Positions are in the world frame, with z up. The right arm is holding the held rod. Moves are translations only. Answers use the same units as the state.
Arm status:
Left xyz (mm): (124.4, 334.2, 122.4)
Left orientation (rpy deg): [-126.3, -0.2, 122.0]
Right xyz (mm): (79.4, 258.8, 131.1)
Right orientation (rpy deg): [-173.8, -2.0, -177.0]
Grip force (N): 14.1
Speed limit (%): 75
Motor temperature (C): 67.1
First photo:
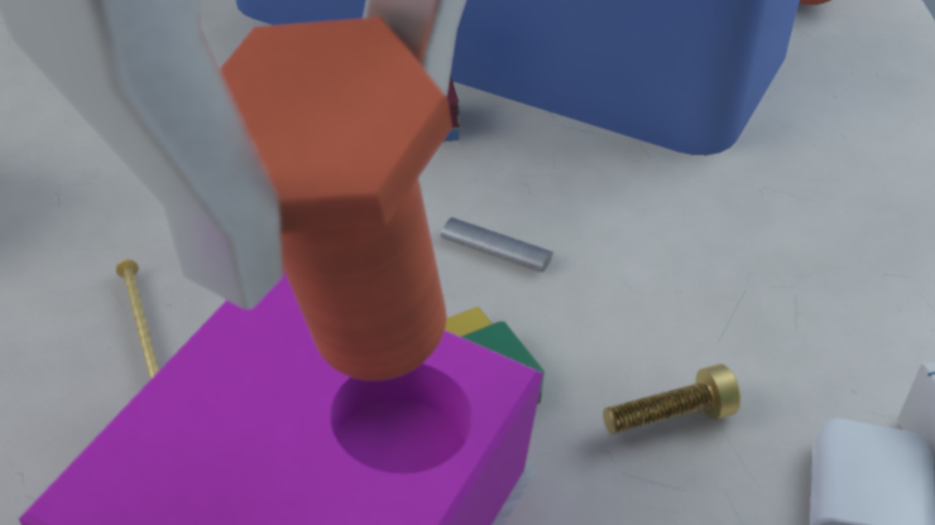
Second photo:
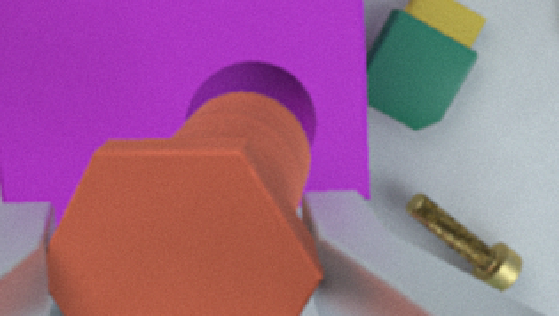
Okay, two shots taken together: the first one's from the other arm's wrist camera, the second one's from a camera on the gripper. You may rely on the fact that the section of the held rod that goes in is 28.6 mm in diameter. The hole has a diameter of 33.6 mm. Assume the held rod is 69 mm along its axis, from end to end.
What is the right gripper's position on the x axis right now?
79.4 mm

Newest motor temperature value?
67.1 C

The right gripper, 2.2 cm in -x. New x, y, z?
(57.4, 258.8, 131.1)
